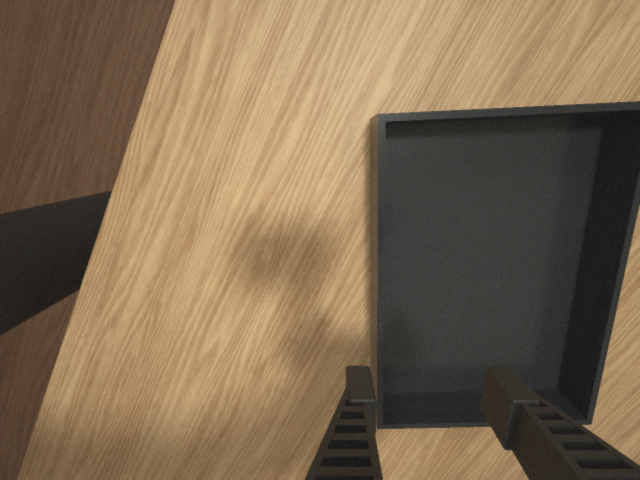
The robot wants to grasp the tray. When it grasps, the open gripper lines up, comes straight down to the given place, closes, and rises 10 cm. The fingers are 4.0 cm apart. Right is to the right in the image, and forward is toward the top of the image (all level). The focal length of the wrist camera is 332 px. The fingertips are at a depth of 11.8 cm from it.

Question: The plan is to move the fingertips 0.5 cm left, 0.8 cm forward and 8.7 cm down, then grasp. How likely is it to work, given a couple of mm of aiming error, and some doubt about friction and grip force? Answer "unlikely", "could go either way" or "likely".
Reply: could go either way

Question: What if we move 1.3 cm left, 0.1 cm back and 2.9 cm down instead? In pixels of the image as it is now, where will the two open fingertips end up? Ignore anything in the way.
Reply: (330, 342) and (421, 342)

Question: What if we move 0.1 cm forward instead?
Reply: (369, 384) and (483, 384)
